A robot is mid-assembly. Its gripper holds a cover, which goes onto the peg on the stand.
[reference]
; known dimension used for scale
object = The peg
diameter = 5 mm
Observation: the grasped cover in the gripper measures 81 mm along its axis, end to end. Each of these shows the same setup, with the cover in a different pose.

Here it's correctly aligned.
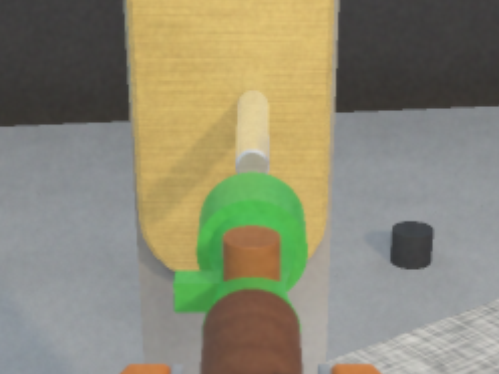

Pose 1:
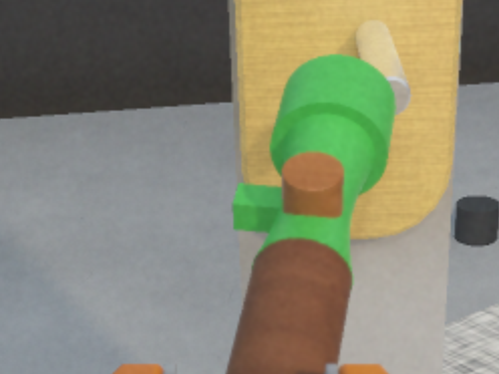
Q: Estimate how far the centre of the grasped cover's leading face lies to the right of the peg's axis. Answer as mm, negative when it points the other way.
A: -6.3
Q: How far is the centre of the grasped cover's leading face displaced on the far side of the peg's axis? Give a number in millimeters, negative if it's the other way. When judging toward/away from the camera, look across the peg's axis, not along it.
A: -3.2
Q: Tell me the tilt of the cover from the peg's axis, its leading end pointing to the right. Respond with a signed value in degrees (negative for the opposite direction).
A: 14
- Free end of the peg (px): (391, 97)
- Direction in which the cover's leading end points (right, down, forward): [0.17, -0.76, 0.63]
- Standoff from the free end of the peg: 6.6 mm

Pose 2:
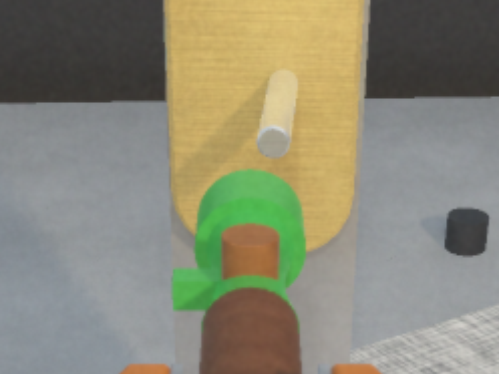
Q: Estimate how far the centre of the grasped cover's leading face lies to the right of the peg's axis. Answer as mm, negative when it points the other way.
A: -1.3
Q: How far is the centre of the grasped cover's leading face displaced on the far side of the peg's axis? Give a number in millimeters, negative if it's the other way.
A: 0.3
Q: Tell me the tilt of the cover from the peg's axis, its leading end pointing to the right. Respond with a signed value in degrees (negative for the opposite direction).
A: -4
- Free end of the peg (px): (273, 143)
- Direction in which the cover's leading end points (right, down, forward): [0.00, -0.54, 0.84]
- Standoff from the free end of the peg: 28.8 mm

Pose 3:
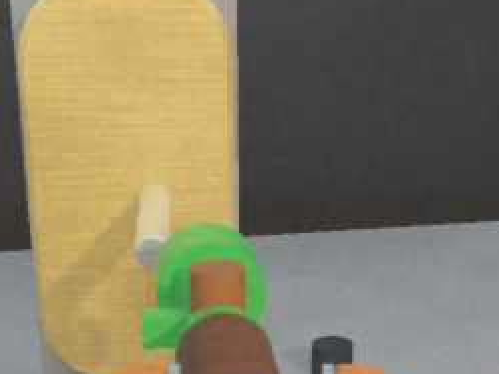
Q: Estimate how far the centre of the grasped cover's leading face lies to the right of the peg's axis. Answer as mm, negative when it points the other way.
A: 7.2
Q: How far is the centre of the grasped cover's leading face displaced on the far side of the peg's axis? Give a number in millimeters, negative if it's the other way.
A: -0.3
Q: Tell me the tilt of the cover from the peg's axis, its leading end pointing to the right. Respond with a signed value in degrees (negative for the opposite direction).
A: -2
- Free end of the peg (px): (152, 254)
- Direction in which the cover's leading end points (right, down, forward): [-0.10, -0.43, 0.90]
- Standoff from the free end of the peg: 9.4 mm

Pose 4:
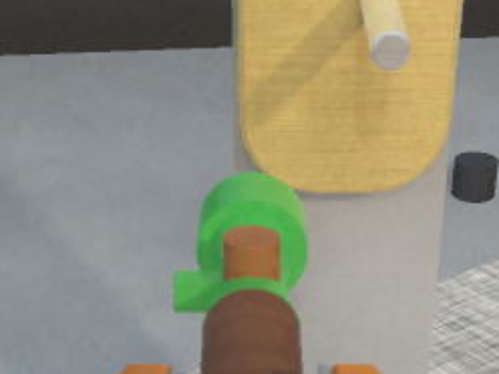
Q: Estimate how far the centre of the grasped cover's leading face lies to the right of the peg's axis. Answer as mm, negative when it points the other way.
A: -19.5
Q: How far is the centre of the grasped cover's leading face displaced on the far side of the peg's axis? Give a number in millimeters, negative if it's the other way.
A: 17.8
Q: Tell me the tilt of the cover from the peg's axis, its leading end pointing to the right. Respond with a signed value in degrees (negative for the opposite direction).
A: -1
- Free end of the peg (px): (391, 52)
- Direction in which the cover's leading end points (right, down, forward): [0.00, -0.54, 0.84]
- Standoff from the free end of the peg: 7.2 mm

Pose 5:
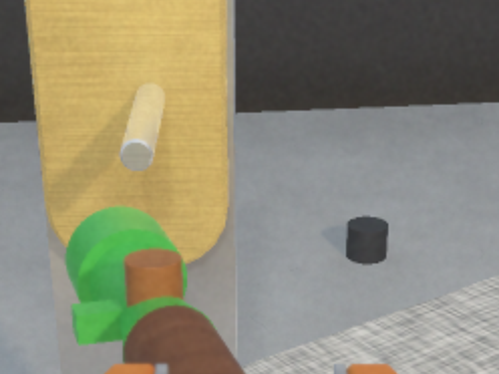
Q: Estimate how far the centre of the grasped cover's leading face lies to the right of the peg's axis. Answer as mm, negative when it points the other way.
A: 0.7
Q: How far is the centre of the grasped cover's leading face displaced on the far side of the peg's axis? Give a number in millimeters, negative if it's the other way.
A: 2.8
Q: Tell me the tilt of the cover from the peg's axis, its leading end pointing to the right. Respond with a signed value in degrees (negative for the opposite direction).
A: -15
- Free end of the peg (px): (136, 156)
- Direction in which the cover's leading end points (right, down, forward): [-0.28, -0.46, 0.84]
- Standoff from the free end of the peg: 30.2 mm
